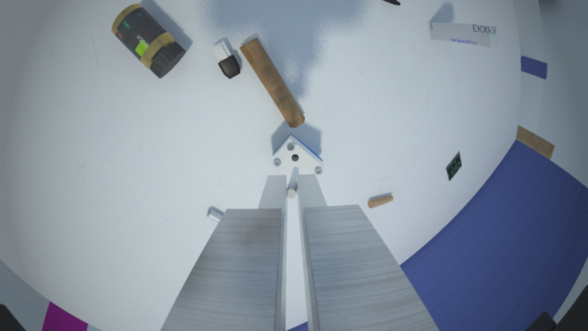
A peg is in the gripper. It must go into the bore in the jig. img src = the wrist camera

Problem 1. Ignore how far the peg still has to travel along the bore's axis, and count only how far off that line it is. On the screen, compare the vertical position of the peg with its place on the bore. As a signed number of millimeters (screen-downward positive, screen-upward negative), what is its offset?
+4 mm

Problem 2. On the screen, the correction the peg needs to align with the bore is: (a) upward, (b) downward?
(a) upward

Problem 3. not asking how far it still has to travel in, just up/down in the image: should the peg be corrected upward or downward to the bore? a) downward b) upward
b

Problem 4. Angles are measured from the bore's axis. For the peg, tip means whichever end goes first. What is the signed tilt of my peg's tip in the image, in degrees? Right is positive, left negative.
2.6°

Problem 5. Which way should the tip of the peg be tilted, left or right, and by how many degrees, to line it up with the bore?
Left, 2.6 degrees

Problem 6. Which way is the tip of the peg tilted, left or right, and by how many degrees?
Right, 2.6 degrees
